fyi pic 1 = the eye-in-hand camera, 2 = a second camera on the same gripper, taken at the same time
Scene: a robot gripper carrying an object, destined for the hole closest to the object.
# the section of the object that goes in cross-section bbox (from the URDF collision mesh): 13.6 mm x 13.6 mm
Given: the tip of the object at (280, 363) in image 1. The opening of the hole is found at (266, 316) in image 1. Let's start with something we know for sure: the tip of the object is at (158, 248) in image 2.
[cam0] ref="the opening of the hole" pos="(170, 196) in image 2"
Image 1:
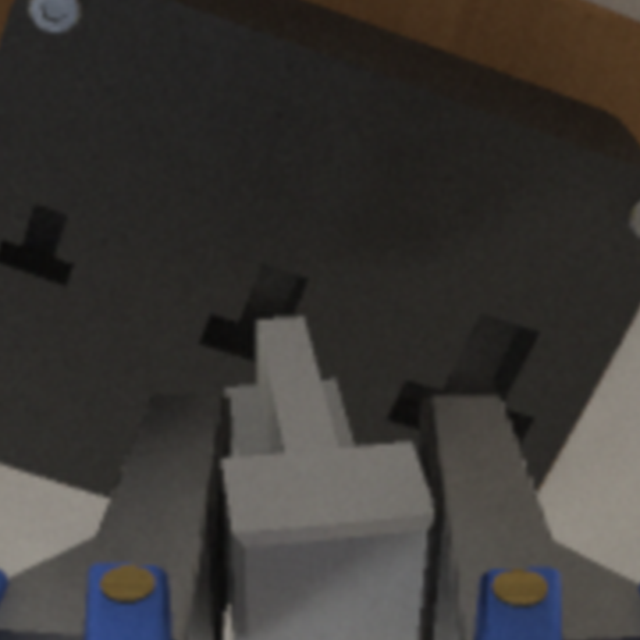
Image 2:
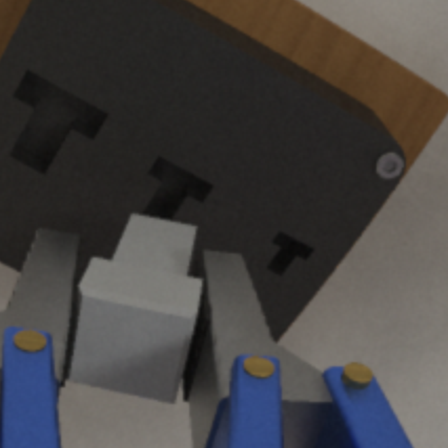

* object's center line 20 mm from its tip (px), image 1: (303, 466)
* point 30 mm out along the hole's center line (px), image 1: (268, 441)
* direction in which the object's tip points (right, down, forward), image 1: [-0.13, -0.39, 0.91]
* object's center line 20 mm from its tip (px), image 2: (145, 292)
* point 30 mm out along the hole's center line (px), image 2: (168, 260)
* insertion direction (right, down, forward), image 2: [0.08, -0.27, 0.96]
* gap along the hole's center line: 19 mm
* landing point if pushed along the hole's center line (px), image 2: (160, 209)
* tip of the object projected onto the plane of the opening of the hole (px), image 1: (278, 291)
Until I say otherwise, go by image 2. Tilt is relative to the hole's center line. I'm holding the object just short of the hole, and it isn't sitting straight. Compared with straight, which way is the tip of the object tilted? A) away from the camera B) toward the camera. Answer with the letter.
A
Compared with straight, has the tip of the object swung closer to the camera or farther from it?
farther
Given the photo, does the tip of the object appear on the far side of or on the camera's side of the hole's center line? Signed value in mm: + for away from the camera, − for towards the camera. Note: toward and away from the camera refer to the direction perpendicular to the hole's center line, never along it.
4
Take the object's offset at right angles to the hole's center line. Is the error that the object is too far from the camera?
Yes
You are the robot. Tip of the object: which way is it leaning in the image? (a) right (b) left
a
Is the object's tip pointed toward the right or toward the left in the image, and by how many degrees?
Toward the right, 6°
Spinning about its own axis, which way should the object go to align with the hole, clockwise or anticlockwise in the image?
It should go clockwise.
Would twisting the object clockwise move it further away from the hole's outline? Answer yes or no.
No
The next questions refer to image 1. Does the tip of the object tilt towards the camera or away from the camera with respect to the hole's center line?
towards
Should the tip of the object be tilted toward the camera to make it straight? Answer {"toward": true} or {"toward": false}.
{"toward": false}
